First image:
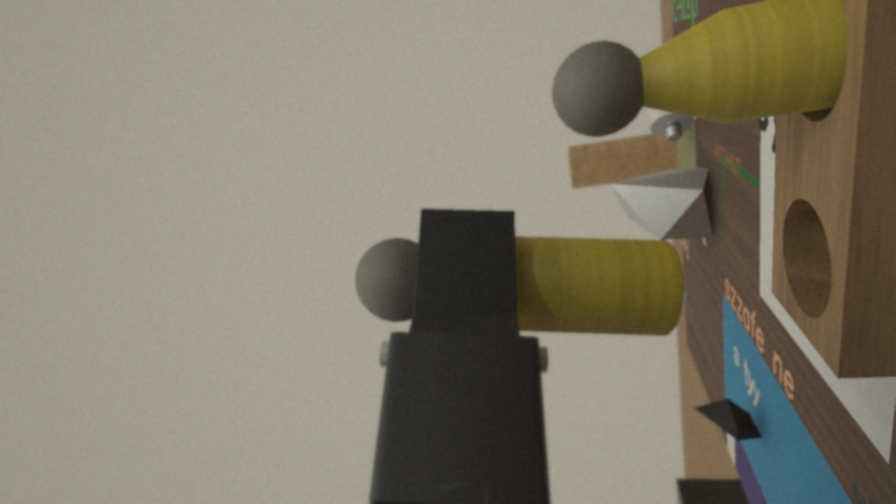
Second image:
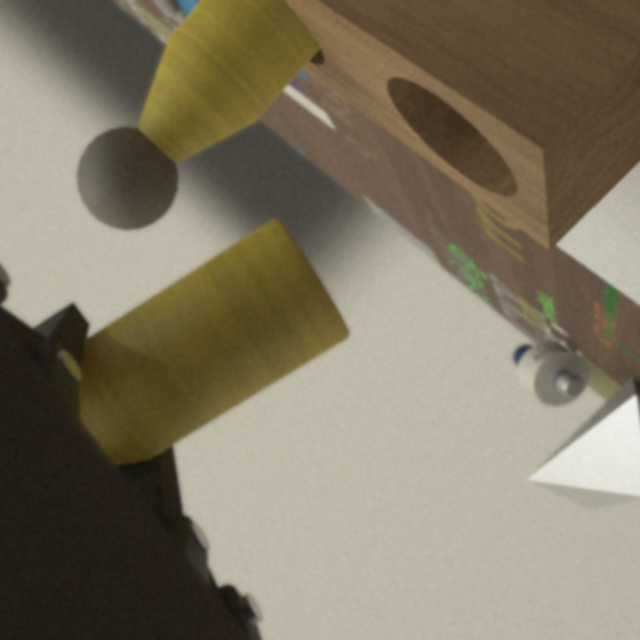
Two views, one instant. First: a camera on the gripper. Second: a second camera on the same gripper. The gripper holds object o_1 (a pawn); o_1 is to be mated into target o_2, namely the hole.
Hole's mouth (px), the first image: (804,258)
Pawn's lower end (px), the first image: (665,287)
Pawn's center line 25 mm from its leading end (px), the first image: (560,284)
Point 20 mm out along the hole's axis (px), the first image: (711,266)
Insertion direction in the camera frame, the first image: [0.96, -0.10, -0.26]
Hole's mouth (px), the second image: (449,138)
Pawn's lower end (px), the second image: (313,276)
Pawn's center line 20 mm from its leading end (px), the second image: (210,341)
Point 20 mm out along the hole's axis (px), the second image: (363,229)
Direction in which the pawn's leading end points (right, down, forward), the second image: [0.84, -0.53, -0.11]
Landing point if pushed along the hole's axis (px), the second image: (454,128)
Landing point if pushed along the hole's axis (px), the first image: (814,276)
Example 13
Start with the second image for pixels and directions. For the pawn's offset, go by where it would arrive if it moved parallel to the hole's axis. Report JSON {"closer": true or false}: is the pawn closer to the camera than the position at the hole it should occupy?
{"closer": true}
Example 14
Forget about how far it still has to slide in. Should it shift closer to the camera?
No
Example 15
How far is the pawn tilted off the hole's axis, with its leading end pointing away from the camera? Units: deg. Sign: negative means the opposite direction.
4
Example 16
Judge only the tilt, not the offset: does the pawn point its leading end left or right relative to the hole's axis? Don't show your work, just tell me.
Right
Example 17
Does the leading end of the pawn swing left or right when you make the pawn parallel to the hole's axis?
Left
